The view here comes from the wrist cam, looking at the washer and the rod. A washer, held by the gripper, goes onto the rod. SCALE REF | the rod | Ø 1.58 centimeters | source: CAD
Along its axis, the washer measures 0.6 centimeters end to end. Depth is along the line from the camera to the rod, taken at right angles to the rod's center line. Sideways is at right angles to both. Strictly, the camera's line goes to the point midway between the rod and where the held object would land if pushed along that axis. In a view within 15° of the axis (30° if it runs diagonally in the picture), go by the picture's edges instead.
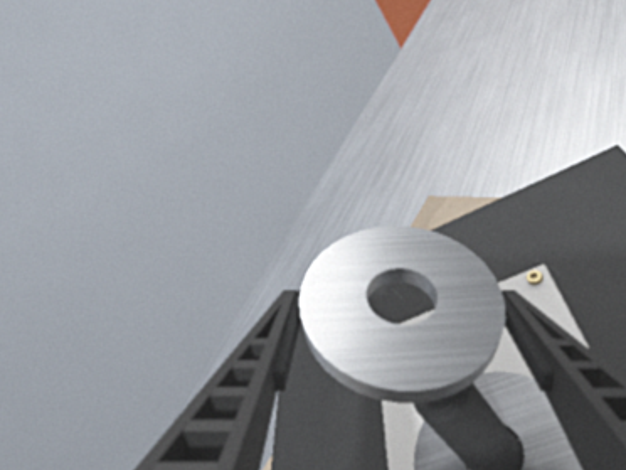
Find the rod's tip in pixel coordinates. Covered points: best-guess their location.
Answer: [437, 387]
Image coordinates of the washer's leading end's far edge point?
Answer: [360, 245]
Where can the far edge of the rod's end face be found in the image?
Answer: [425, 371]
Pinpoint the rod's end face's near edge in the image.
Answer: [450, 404]
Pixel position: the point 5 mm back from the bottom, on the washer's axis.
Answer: [401, 296]
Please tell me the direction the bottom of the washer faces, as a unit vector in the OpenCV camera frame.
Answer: [0.00, 0.78, 0.63]
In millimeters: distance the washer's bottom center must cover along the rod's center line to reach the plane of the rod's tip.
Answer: 14.0 mm
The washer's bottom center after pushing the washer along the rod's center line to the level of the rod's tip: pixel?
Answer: [423, 337]
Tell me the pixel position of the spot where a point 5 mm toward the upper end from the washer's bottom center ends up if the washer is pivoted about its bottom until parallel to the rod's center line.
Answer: [391, 297]
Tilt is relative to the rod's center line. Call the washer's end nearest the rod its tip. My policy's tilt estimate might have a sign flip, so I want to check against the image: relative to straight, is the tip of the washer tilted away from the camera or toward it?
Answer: The tip is tilted away from the camera.
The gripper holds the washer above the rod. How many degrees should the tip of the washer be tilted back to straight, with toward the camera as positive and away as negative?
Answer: +17°
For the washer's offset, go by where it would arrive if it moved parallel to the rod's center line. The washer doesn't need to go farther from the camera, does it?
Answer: No, it doesn't.
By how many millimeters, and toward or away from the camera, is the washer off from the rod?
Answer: 14.8 mm away from the camera.
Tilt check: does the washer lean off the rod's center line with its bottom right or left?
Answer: Left
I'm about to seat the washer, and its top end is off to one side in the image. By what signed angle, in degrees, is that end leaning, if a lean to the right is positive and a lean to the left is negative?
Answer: 25°
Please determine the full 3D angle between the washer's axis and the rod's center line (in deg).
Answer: 30°
